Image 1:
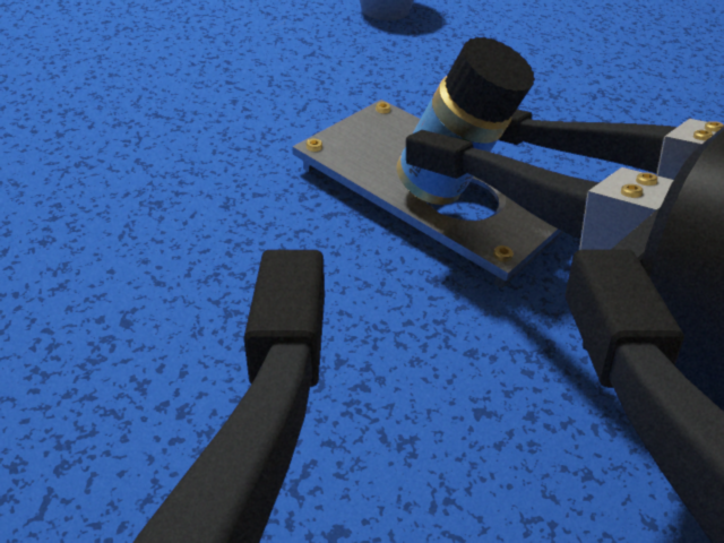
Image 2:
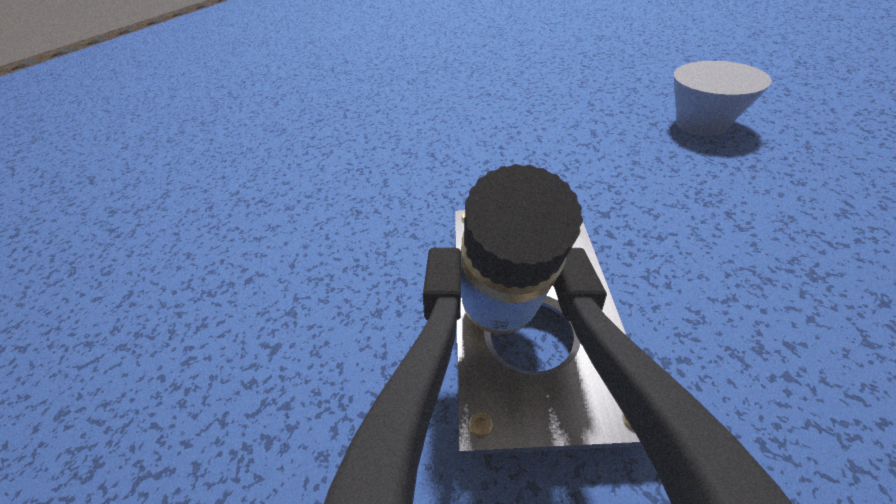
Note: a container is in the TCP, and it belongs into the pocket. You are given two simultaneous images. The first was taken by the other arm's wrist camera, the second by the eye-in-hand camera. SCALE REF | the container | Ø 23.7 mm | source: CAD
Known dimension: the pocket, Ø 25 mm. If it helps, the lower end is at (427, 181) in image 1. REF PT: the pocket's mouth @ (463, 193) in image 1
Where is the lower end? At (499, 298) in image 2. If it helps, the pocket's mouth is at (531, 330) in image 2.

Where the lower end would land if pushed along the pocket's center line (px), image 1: (425, 192)
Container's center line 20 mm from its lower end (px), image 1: (453, 138)
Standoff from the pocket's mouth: 4.6 mm
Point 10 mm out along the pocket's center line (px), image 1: (468, 169)
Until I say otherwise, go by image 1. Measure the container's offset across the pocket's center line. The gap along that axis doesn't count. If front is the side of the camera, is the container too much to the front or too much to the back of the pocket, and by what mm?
Too much to the front, 2.9 mm.
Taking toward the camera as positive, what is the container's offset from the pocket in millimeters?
2.9 mm
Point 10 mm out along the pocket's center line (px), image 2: (533, 310)
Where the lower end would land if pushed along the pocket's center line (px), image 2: (499, 306)
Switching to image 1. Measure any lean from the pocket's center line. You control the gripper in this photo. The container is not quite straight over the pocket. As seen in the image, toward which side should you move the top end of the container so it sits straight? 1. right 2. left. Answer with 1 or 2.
2
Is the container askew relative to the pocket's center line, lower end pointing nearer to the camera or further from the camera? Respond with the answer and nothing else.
Further
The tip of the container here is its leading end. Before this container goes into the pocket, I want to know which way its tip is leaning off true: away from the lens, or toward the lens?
Away from the lens
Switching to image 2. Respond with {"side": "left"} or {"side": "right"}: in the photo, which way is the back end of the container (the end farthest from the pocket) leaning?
{"side": "right"}
